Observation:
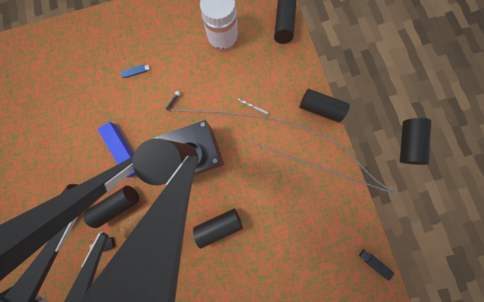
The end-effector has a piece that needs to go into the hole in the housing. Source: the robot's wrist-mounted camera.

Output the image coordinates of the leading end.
[183, 158]
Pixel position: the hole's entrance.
[188, 154]
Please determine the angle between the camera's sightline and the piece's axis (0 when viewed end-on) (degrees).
15°
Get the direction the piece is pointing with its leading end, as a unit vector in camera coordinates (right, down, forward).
[-0.06, 0.01, 1.00]
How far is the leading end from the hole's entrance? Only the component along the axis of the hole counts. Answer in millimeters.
Can't tell exactly at this size: probably 33 to 58 mm. A closer look would settle it.
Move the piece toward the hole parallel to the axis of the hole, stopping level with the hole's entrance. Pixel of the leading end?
[195, 161]
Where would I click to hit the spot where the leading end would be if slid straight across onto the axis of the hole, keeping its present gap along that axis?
[174, 150]
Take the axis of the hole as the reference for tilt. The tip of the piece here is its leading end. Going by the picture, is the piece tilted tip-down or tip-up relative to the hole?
tip-up
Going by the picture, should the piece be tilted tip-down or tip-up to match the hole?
tip-down
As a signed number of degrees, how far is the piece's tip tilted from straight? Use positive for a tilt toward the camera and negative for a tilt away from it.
-6°
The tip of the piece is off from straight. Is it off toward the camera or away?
away
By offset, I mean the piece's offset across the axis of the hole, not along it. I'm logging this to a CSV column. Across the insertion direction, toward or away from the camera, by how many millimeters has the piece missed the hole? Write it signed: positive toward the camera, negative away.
11.2
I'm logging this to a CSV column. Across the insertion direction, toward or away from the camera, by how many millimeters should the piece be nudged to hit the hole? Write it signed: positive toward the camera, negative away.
-11.2
